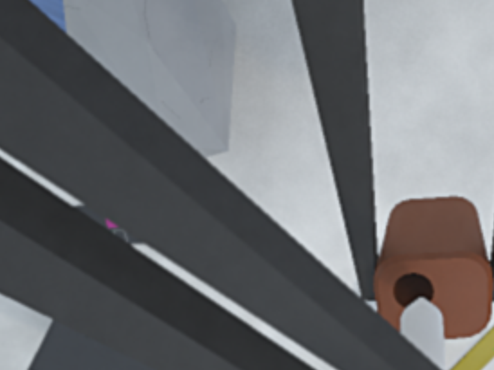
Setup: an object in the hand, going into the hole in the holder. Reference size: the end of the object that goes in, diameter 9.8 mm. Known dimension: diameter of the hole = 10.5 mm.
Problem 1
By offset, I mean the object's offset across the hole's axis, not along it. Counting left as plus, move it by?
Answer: 2 mm
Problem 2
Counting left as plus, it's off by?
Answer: -2 mm
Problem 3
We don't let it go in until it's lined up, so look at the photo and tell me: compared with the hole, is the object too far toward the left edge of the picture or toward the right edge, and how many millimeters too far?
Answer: Toward the right edge, 2 mm
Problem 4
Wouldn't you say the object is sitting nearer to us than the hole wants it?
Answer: No
